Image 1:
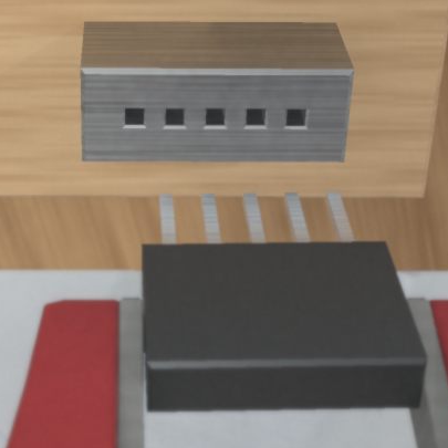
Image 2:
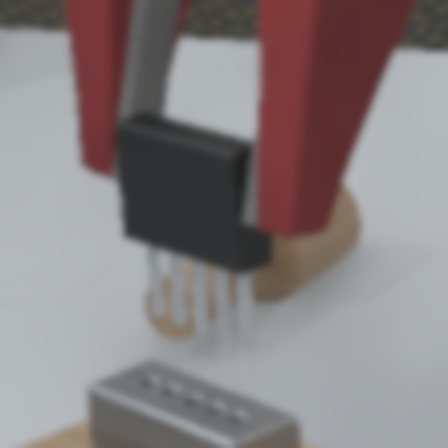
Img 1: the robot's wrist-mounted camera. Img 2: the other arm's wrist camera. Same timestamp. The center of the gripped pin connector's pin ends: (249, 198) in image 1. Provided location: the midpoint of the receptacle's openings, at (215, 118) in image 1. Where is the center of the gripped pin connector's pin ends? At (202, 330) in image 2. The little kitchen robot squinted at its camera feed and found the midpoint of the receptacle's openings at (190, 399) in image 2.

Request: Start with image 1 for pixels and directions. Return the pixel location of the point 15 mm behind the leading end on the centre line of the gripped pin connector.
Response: (272, 316)
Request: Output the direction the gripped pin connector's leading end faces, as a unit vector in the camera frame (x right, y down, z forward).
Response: [-0.02, -0.47, 0.88]
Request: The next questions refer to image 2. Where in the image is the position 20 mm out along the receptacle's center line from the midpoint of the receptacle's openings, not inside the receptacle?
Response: (177, 222)
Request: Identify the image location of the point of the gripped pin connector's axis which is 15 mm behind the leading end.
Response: (193, 197)
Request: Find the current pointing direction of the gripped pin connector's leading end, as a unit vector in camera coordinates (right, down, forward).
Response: [0.13, 0.91, 0.40]
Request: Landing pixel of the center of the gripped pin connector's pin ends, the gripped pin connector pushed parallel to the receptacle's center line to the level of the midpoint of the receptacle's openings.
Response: (205, 379)
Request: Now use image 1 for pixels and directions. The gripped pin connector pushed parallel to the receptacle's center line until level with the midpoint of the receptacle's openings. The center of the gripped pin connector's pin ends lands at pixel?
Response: (243, 162)
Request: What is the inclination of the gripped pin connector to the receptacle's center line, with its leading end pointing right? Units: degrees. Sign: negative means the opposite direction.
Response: -1
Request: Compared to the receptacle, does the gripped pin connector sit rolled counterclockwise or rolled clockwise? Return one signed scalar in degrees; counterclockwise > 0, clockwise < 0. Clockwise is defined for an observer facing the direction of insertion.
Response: 0
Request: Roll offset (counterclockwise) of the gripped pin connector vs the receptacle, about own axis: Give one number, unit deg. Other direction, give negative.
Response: 0
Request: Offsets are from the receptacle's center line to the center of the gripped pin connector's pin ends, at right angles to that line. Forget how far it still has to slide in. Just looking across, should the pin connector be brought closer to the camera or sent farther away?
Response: closer
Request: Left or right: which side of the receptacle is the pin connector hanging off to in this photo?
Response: right
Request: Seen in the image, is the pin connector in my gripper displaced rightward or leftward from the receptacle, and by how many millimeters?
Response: Rightward, 1.8 mm
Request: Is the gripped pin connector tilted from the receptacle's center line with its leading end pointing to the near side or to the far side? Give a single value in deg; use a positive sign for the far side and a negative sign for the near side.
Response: -1
